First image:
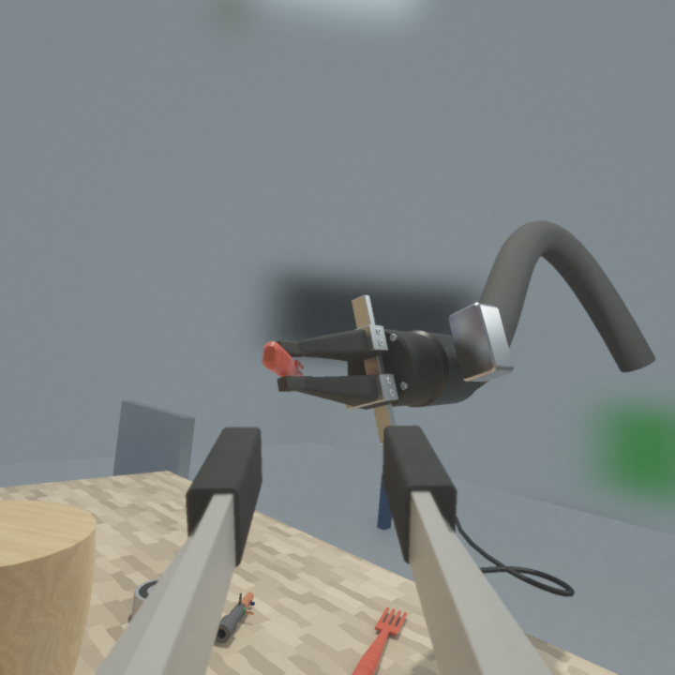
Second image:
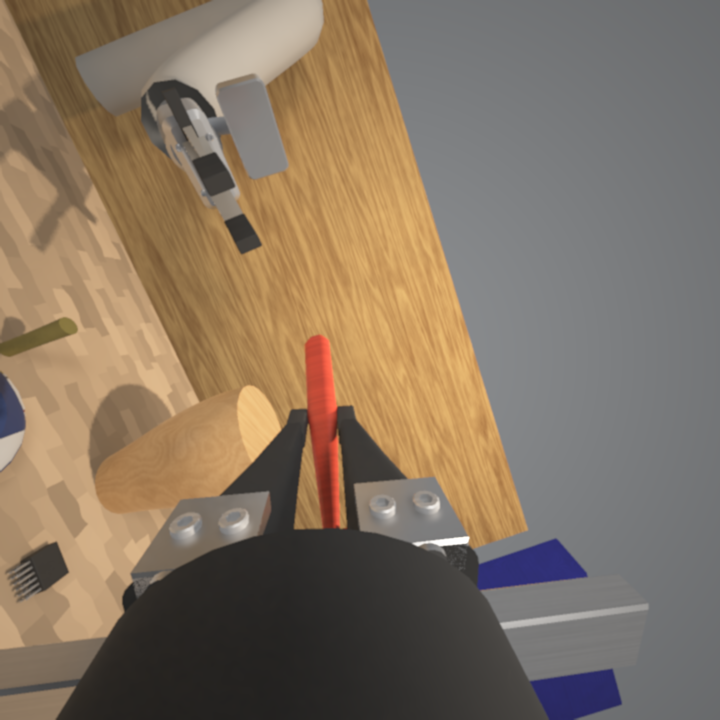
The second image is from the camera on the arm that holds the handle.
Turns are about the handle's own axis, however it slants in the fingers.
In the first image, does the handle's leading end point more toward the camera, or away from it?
Toward

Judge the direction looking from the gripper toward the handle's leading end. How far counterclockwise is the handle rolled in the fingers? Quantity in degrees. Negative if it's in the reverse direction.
16.2
